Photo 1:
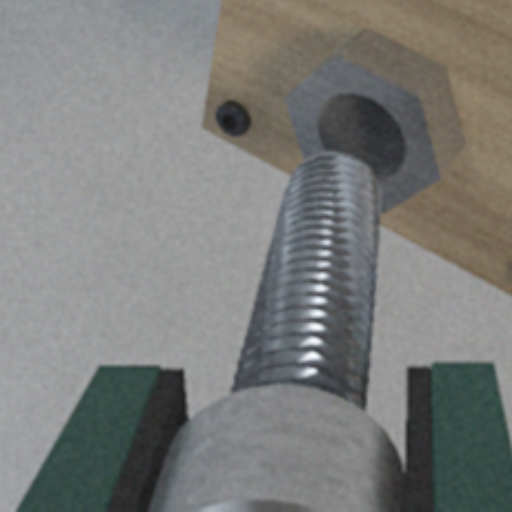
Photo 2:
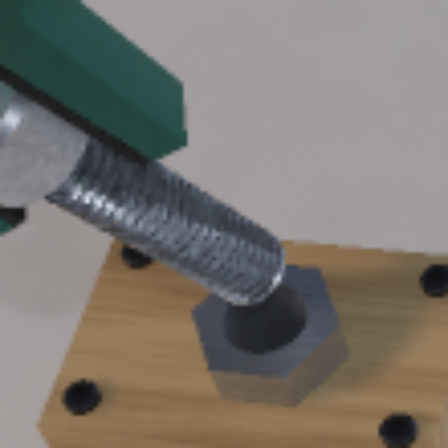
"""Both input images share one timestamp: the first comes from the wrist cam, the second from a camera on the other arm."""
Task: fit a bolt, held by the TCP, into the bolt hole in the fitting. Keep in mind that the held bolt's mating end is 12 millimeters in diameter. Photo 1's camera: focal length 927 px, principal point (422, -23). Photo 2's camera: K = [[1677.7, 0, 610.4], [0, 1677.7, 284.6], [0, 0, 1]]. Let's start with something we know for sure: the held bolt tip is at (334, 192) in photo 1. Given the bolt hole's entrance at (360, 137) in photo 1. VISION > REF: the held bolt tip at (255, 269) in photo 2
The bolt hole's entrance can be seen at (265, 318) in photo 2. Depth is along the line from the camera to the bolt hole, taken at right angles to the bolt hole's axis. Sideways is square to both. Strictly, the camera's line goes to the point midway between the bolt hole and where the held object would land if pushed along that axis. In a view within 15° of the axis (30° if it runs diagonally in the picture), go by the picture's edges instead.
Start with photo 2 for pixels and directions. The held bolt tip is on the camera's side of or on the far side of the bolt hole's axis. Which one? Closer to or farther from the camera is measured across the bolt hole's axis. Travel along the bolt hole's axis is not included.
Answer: far side

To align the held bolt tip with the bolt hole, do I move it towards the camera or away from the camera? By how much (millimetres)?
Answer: towards, 4 mm
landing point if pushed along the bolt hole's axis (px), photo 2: (265, 298)
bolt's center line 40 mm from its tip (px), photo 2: (61, 155)
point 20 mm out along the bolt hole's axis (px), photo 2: (233, 236)
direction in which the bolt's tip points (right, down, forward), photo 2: [0.44, 0.36, 0.82]
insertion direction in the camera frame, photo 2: [0.05, 0.59, 0.81]
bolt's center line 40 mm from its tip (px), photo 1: (292, 440)
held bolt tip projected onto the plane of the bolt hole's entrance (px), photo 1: (361, 161)
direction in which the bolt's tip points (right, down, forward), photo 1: [-0.01, -0.28, 0.96]

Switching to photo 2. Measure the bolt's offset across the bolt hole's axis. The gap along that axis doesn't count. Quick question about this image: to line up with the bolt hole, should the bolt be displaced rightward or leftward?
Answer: It should be displaced leftward.

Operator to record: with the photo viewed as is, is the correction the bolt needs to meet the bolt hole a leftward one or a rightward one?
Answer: Leftward

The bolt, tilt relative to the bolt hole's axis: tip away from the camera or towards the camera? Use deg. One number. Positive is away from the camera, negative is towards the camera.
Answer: +1

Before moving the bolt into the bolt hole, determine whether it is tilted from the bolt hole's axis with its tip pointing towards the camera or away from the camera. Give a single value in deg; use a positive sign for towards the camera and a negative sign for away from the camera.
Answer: -1
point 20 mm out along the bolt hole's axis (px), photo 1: (275, 233)

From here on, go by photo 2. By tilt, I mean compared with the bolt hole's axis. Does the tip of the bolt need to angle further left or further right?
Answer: Further left

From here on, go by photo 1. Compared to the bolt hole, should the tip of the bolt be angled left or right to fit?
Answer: Right.

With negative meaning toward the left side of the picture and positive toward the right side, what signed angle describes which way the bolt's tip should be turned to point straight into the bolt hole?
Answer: +15°

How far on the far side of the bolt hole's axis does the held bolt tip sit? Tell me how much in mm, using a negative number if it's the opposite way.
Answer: +3

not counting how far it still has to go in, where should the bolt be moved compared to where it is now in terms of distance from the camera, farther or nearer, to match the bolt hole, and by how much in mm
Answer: nearer, 3 mm

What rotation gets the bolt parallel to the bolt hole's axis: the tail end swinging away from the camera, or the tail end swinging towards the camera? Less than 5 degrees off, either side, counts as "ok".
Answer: away
